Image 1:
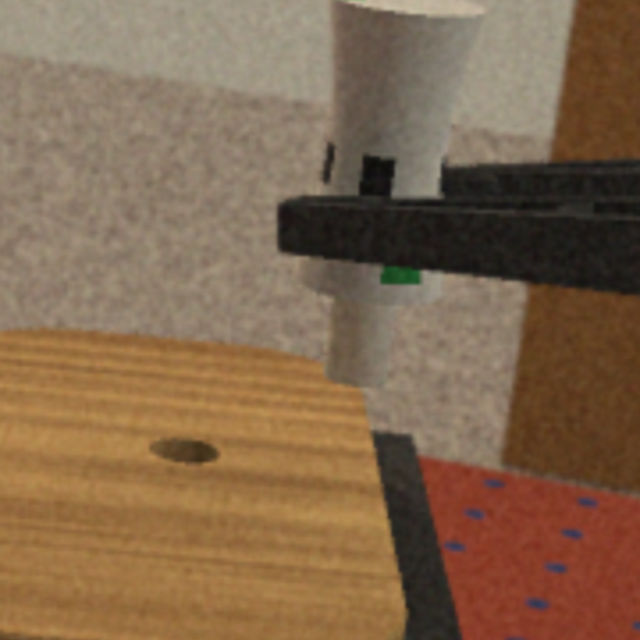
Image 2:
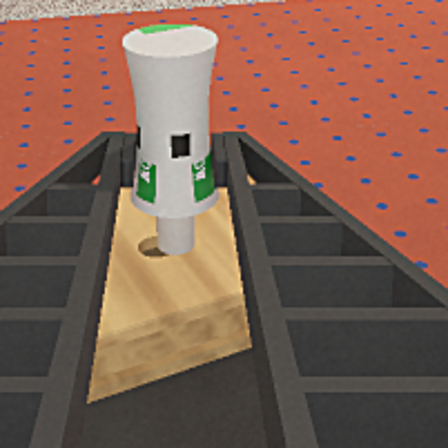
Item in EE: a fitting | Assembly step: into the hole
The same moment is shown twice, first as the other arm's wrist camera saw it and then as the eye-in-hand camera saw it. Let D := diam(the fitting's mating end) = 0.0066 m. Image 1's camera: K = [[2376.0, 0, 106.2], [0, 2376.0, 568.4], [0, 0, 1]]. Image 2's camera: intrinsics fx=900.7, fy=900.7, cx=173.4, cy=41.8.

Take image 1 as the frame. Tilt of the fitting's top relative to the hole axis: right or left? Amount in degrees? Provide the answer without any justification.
0.4 degrees right
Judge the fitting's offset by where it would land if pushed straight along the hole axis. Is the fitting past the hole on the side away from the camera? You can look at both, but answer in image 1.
No
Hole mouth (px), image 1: (184, 450)
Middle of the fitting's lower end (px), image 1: (354, 377)
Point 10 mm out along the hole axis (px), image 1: (194, 358)
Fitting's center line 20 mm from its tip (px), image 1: (381, 182)
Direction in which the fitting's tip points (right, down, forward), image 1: [-0.09, 0.92, 0.38]
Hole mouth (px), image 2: (157, 246)
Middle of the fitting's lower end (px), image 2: (176, 244)
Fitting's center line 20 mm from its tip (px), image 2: (173, 140)
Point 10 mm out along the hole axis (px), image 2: (154, 201)
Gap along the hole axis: 10.5 mm
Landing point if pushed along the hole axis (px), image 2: (178, 296)
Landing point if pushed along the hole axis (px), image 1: (341, 474)
